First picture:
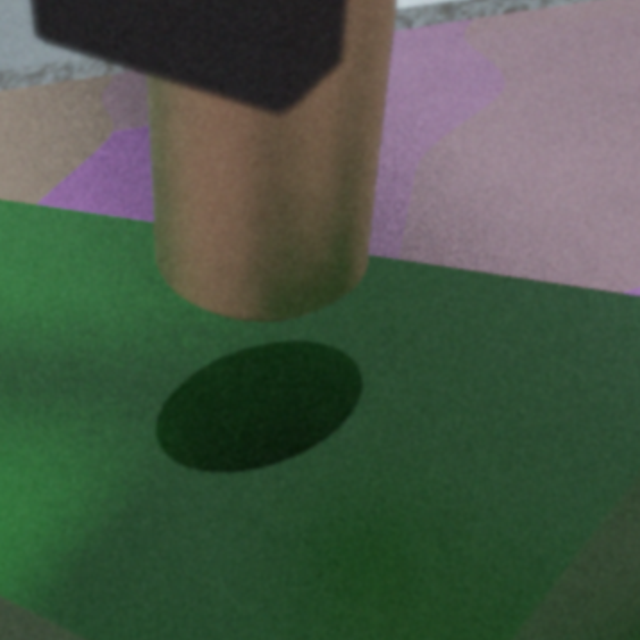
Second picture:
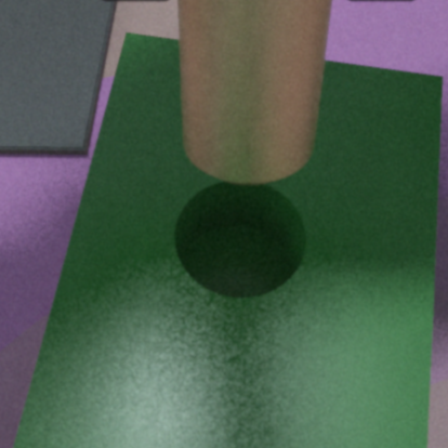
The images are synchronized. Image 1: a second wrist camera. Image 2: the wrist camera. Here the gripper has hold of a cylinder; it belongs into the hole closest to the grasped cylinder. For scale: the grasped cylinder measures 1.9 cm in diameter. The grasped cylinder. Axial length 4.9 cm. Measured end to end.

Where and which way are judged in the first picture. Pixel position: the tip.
(260, 268)
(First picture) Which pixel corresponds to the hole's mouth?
(257, 402)
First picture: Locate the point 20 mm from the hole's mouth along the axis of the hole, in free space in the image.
(199, 229)
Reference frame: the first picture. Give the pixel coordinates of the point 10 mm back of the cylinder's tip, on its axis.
(263, 172)
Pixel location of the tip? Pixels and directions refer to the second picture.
(247, 151)
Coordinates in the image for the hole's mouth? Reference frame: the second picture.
(240, 236)
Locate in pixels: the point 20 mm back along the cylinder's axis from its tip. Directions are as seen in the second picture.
(253, 25)
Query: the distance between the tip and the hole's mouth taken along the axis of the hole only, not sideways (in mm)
16 mm
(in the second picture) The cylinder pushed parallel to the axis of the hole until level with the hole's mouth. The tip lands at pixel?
(242, 205)
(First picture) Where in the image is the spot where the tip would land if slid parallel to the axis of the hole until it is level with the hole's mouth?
(304, 411)
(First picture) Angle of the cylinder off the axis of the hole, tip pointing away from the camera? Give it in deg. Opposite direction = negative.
+12
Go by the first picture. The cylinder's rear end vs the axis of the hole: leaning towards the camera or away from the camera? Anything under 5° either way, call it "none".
towards
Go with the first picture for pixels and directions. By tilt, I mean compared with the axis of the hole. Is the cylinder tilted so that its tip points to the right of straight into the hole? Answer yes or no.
no
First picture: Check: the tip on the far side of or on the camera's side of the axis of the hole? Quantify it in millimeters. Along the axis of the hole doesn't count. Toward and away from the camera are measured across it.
camera's side, 4 mm
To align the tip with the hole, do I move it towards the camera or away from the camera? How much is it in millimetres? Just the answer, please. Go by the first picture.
away, 4 mm
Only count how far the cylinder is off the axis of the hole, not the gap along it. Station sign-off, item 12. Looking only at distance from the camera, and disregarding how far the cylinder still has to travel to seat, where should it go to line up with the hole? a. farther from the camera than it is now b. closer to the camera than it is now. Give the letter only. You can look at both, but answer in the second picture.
b
